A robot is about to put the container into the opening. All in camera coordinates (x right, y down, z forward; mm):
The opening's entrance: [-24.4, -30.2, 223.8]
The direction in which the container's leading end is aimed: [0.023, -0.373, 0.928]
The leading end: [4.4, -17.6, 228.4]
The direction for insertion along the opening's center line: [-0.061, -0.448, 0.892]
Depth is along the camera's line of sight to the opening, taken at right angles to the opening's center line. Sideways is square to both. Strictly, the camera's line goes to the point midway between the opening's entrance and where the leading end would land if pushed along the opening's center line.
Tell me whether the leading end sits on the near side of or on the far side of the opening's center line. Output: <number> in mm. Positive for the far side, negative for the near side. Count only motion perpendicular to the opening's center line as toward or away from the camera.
14.4

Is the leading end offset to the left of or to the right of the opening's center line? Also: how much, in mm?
right, 28.2 mm

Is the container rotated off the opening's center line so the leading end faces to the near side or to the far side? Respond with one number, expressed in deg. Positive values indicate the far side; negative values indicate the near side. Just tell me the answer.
5

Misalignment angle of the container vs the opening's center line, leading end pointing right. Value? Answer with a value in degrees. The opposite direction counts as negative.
5
